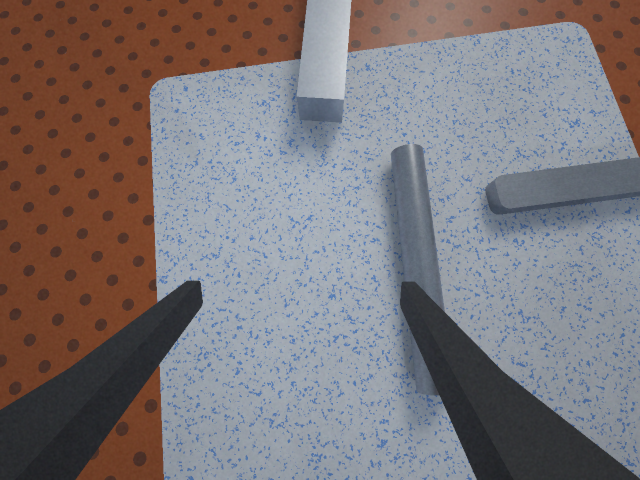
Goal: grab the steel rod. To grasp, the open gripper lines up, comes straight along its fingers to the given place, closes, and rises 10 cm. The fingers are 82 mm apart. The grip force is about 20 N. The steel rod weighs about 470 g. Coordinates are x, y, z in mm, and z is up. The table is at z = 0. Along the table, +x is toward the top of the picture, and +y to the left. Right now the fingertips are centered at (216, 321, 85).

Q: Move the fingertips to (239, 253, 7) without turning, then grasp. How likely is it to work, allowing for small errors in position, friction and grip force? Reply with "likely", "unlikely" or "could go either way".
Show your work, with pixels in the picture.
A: Open fingertips: (350, 264) and (474, 265)
Their height above the table: 7 mm
Way in: clear.
The fingers overlap it by 21 mm from their tips.
Width at the pads: 22 mm
Once gripped, the pads press on it head-on.
Weight: about 470 g
Center of mass: (419, 261)
The pads can hold that.
Answer: likely
